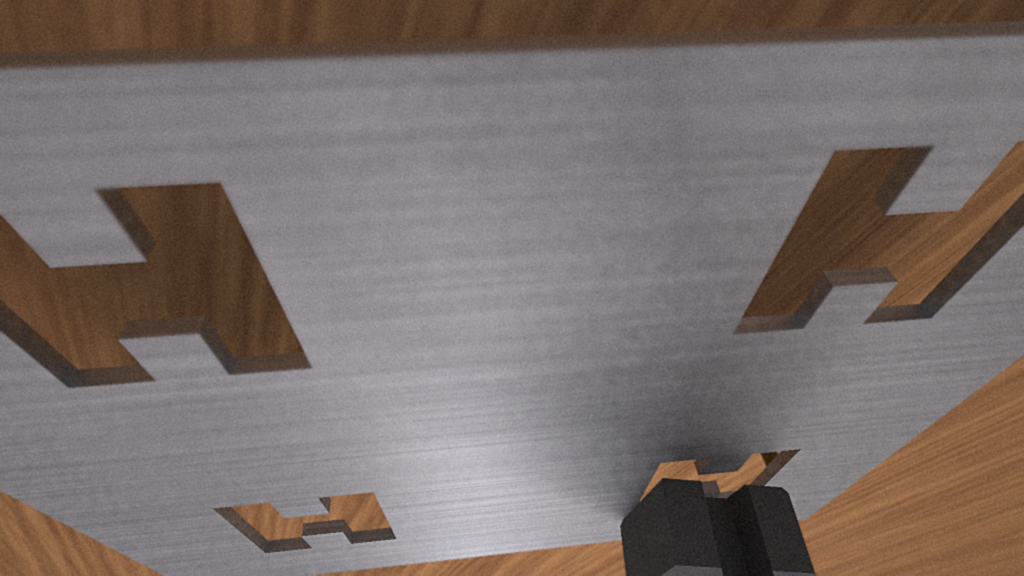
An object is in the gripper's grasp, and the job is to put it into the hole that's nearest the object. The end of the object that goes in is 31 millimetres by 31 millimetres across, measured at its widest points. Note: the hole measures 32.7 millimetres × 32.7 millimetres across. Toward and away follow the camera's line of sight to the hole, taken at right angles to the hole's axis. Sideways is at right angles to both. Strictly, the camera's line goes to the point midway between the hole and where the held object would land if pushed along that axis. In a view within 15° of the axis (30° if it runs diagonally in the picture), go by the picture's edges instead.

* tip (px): (696, 504)
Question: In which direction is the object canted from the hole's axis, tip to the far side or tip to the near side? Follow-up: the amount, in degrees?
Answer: far side, 2.9°
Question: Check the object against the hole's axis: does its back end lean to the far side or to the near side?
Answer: near side
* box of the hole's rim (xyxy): [633, 450, 799, 512]
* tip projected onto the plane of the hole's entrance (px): (693, 496)
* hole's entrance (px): (709, 483)
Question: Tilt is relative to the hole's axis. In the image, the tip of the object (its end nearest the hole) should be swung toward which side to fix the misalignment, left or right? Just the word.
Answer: left
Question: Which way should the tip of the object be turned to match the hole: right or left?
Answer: Left
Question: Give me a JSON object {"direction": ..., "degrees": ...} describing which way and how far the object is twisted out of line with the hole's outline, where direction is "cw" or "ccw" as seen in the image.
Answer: {"direction": "cw", "degrees": 8.0}
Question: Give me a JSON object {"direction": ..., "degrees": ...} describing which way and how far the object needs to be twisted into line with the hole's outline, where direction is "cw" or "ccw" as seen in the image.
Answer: {"direction": "ccw", "degrees": 8.0}
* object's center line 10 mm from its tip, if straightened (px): (710, 546)
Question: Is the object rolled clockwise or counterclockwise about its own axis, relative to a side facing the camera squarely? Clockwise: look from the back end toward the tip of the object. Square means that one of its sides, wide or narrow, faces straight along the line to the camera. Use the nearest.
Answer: clockwise
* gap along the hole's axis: 2 mm
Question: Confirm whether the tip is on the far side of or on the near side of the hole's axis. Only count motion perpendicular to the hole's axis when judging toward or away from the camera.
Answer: far side
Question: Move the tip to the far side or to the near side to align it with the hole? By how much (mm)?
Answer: near side, 6 mm
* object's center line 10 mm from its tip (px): (705, 546)
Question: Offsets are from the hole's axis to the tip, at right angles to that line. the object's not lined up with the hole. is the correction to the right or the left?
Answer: to the right
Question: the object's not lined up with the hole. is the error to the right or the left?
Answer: to the left
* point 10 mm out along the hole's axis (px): (724, 526)
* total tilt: 7.0°
